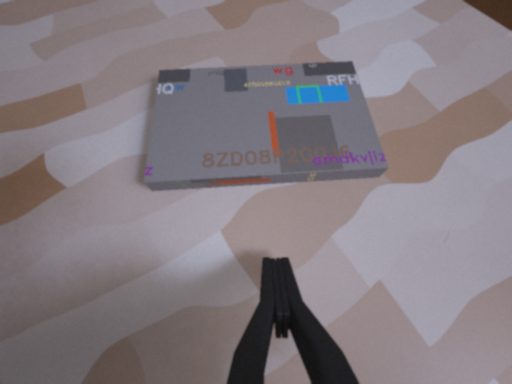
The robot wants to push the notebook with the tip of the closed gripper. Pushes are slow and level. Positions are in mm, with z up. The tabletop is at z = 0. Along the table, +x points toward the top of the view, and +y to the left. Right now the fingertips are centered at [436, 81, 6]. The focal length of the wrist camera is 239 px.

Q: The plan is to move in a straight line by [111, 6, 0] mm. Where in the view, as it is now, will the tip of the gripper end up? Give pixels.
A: [261, 100]

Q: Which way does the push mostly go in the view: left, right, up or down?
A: up

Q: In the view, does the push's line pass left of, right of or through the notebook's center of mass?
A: Through it

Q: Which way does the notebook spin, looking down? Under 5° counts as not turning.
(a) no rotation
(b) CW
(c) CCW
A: a
